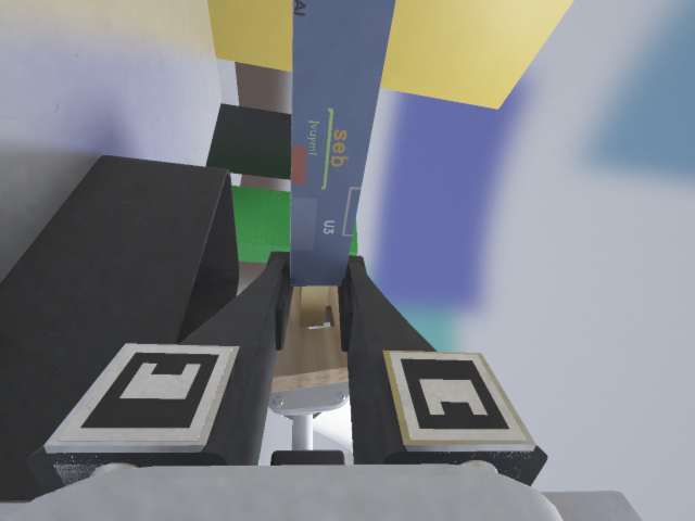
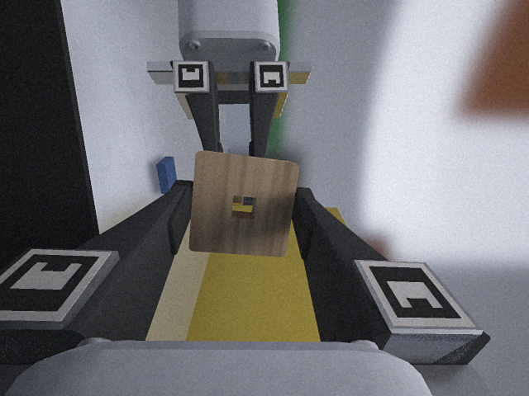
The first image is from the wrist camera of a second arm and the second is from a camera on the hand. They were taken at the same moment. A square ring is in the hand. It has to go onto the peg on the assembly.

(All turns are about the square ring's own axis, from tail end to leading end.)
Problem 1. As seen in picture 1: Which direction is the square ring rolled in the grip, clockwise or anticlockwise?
anticlockwise
